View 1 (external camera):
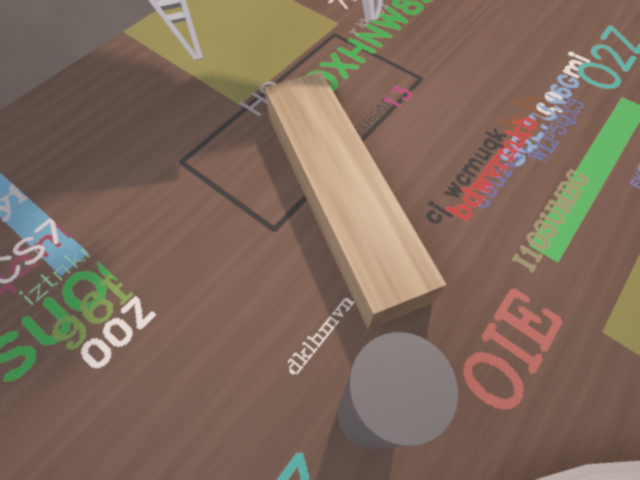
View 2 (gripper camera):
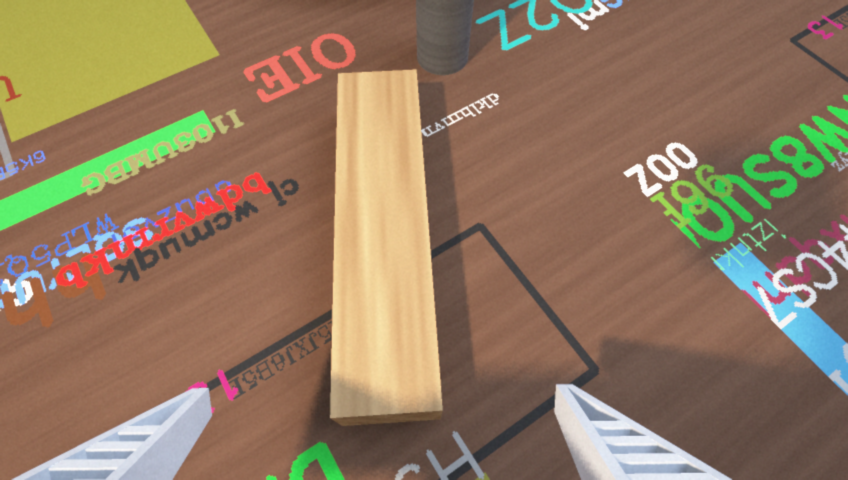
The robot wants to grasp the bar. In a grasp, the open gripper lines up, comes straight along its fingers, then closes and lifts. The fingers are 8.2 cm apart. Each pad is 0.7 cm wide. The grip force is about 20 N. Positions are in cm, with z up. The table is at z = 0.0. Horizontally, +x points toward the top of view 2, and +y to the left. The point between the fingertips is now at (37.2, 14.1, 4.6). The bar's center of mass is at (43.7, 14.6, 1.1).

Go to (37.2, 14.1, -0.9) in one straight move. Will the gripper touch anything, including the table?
Yes
